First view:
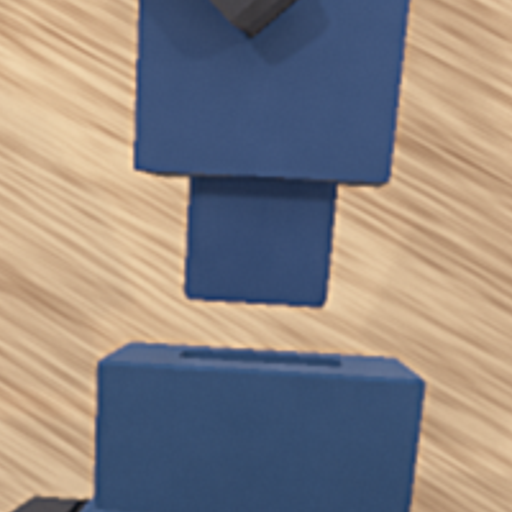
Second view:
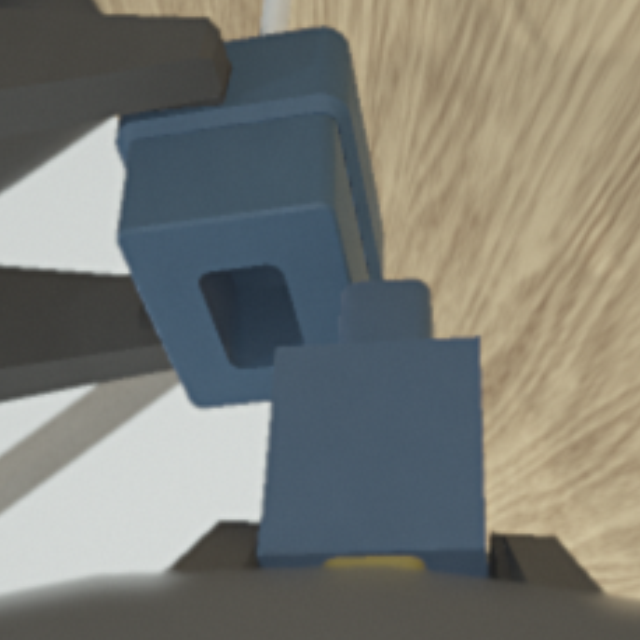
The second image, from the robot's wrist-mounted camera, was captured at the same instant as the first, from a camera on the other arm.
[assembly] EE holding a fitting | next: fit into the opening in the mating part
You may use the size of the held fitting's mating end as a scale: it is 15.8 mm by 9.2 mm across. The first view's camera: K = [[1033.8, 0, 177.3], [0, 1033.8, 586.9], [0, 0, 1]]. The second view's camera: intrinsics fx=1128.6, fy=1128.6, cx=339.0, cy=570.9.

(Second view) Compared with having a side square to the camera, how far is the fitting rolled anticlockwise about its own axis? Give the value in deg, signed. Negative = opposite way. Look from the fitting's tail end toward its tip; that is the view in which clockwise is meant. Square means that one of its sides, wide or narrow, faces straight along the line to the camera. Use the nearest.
6.0
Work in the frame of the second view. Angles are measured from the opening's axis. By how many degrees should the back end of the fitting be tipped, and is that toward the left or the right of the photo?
2.2°, toward the right.
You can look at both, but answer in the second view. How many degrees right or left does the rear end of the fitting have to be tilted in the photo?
2.2° right.
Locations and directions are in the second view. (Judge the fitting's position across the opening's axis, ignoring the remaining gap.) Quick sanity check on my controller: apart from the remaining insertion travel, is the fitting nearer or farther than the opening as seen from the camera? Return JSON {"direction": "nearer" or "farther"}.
{"direction": "nearer"}
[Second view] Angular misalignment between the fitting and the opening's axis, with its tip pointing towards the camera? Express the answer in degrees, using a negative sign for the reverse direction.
0.5
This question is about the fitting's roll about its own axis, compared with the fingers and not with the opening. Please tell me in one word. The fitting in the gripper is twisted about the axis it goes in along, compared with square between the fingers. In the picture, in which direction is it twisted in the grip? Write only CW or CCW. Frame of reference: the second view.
CCW
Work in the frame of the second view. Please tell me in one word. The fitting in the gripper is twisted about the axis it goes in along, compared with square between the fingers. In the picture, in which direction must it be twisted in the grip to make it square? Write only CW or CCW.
CW
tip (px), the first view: (255, 301)
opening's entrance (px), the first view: (261, 358)
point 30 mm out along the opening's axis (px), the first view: (286, 20)
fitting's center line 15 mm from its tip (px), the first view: (266, 156)
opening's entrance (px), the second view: (255, 320)
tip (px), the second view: (391, 330)
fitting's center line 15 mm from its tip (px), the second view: (389, 444)
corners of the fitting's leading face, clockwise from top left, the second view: (342, 282), (428, 277), (436, 373), (358, 377)
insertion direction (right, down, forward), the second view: [0.00, -0.87, 0.50]
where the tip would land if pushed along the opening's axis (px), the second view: (390, 296)
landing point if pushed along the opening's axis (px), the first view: (252, 345)
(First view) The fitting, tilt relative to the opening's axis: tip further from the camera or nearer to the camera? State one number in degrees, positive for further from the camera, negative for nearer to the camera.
2.2
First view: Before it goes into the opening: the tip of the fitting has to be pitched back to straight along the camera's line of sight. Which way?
Toward the lens
